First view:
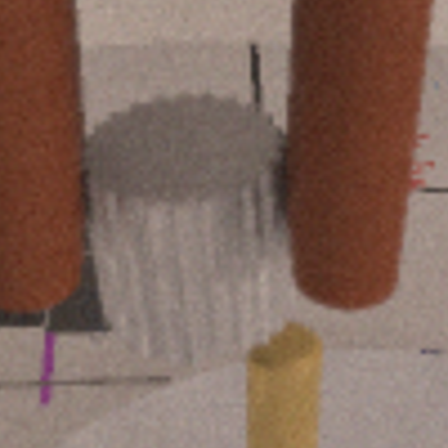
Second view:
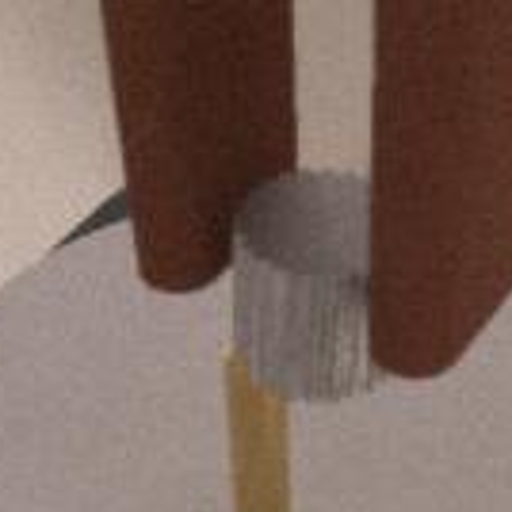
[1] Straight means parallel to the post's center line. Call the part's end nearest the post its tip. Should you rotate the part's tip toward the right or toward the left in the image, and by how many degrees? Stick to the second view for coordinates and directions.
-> Toward the right, 2°

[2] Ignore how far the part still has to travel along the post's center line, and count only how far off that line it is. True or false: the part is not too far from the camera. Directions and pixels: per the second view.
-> True

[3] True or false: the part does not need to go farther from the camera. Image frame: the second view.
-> False

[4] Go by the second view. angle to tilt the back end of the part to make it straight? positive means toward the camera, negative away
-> -3°

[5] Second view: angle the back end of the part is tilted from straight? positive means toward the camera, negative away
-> +3°

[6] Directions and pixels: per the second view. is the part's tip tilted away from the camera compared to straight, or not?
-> yes

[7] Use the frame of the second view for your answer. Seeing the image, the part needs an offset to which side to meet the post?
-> The left

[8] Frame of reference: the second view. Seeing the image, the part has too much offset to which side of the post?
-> The right

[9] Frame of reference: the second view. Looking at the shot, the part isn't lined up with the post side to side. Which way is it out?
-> Right
